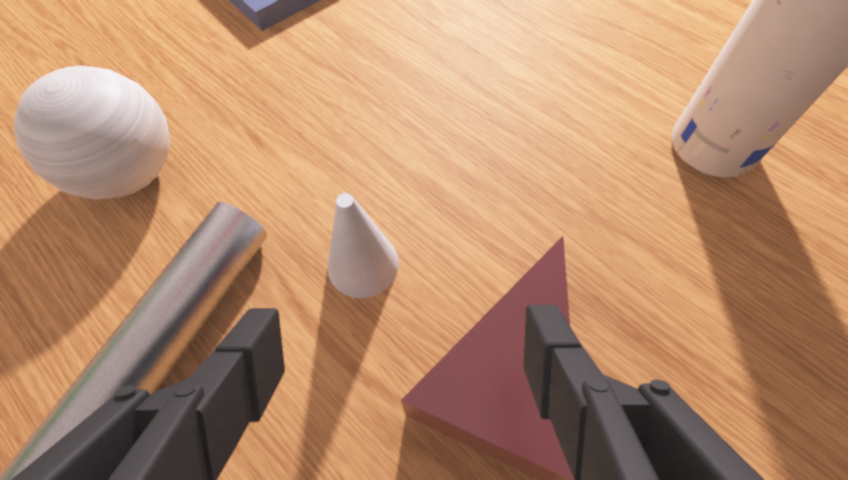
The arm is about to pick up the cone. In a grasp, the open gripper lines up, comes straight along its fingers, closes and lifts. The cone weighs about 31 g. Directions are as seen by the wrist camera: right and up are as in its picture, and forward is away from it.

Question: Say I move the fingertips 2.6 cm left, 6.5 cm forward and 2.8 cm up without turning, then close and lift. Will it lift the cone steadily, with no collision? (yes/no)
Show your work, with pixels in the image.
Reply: Open fingertips: (267, 257) and (444, 254)
Their height above the table: 3.7 cm
Way in: clear.
The fingers overlap it by 0.5 cm from their tips.
They meet a corner or a slope.
That's too steep for friction to hold.
Answer: no

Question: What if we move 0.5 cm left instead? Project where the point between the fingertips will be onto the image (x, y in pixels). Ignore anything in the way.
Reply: (389, 339)

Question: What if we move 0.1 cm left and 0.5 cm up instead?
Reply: (401, 327)
